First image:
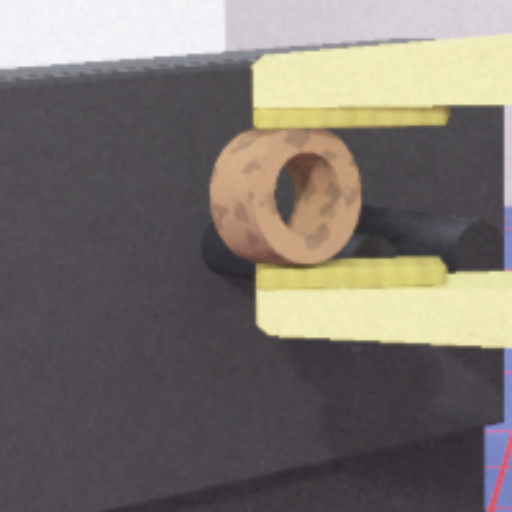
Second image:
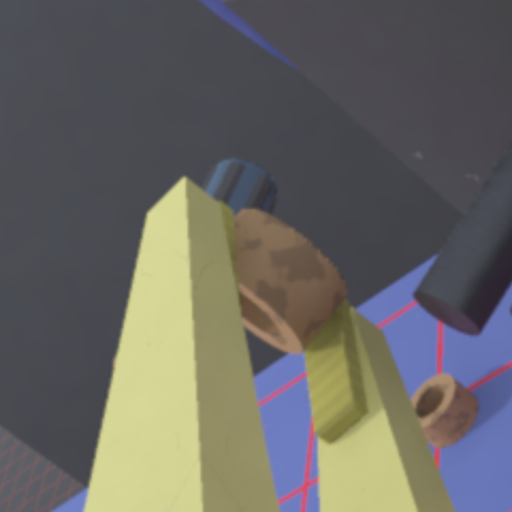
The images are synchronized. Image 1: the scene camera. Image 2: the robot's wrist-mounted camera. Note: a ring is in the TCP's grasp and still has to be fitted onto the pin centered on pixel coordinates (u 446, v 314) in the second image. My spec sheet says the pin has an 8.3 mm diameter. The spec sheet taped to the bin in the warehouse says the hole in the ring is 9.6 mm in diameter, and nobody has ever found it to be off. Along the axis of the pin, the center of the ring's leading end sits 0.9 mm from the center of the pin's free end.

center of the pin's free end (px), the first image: (373,269)
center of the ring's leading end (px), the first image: (262,196)
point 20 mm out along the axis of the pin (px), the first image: (483,287)
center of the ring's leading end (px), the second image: (294,252)
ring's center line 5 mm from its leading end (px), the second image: (267,285)
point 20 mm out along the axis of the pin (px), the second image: (346,470)
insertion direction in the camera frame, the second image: [0.56, -0.80, 0.21]
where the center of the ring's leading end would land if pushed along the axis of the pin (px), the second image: (298,246)
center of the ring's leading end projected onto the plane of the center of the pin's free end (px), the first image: (258,195)
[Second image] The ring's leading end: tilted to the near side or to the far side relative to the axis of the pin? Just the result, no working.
far side
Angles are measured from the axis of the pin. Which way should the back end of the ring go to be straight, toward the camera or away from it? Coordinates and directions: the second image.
Away from the camera, by 3°.
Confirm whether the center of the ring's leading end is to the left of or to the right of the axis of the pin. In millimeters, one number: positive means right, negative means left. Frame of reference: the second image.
-17.8
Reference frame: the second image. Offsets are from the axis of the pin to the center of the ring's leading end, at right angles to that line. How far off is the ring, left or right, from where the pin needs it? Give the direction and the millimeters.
17.8 mm left
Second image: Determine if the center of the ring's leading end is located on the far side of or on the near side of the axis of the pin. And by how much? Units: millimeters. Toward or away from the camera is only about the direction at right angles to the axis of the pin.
10.6 mm to the far side
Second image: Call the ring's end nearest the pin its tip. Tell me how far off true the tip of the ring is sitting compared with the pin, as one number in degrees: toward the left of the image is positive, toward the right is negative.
-5°
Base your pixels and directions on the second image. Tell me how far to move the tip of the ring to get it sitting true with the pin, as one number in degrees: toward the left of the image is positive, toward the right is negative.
5°
